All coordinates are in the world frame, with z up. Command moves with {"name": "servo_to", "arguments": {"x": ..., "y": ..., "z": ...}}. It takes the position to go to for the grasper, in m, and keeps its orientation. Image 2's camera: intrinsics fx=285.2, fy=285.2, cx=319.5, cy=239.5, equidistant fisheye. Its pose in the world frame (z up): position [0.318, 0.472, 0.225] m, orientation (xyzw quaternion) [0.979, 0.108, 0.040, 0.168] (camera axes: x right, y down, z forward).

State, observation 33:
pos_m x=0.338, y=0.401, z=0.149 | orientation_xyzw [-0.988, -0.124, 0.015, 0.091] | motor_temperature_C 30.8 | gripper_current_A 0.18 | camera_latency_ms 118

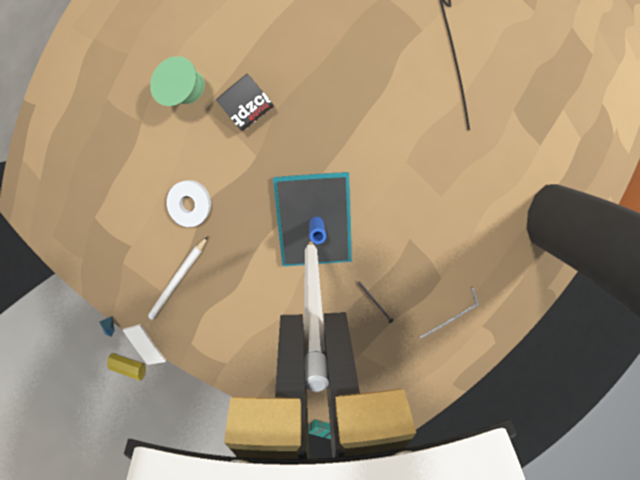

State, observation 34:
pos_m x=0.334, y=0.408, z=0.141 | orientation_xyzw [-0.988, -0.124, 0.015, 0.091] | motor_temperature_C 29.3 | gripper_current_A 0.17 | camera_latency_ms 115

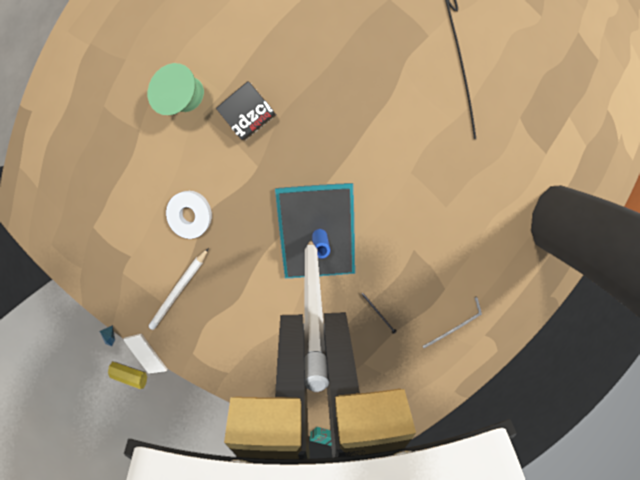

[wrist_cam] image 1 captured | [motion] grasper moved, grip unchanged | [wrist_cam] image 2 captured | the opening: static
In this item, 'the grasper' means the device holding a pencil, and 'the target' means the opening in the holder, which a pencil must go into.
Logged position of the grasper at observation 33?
x=0.338, y=0.401, z=0.149
